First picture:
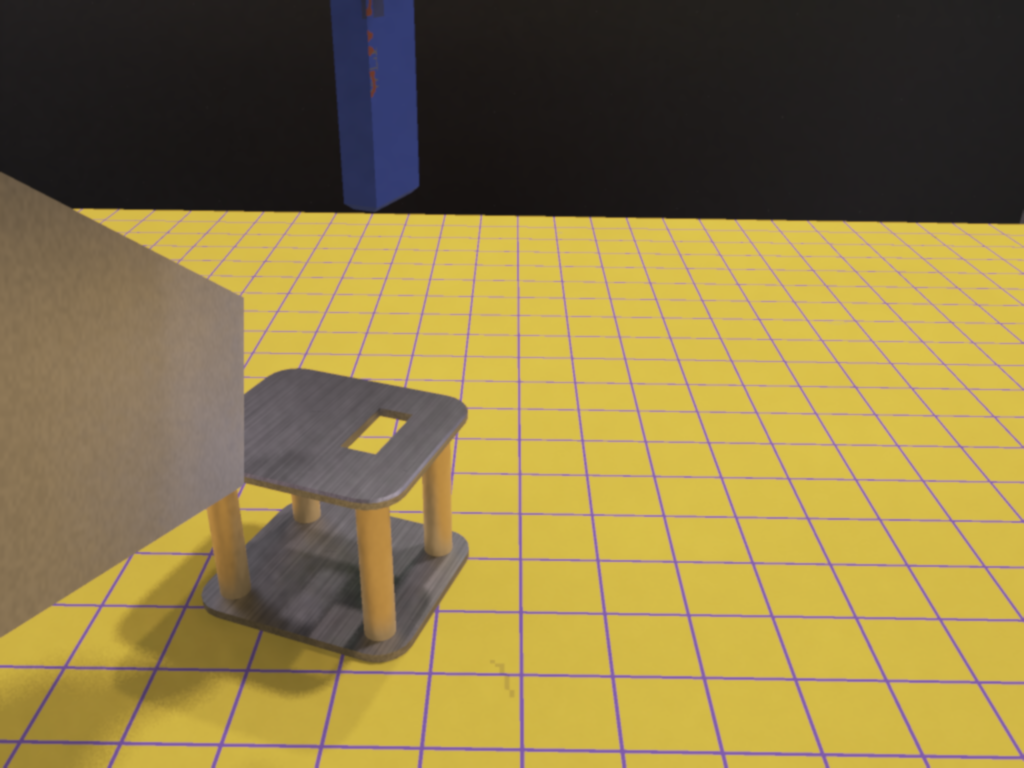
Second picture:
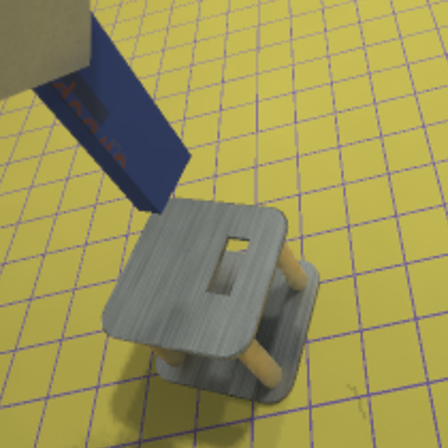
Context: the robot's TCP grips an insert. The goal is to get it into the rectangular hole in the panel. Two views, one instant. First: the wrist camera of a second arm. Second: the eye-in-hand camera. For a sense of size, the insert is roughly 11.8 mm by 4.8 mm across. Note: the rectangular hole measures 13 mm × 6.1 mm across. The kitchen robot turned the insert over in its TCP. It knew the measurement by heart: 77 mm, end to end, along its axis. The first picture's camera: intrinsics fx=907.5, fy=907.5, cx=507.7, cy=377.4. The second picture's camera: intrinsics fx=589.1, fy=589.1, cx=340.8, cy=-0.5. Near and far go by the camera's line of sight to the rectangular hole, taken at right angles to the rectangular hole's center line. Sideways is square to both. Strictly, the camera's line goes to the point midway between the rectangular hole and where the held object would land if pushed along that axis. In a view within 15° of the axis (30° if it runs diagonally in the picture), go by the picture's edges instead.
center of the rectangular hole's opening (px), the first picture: [377, 430]
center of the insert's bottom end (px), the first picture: [383, 200]
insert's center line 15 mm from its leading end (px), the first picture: [377, 85]
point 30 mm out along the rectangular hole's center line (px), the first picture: [367, 248]
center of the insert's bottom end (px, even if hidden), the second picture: [168, 184]
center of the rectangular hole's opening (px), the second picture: [228, 264]
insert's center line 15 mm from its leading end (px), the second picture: [129, 135]
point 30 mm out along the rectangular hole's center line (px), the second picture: [173, 194]
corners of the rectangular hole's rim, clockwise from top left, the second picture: [227, 236], [250, 238], [229, 296], [205, 292]
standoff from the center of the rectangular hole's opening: 38.2 mm
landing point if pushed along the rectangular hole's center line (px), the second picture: [241, 278]
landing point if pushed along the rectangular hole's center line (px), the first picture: [395, 443]
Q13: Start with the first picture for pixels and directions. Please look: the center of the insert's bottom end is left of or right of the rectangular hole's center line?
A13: right
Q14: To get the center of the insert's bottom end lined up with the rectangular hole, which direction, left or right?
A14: left
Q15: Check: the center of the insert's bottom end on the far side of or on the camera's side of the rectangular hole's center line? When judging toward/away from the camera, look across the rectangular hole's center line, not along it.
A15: camera's side
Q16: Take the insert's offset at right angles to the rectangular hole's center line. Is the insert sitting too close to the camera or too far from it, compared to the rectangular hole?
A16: Too close
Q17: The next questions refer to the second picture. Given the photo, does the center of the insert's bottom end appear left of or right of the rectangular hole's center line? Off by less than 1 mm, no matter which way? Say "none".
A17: none
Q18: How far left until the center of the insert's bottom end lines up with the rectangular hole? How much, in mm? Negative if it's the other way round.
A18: 0.3
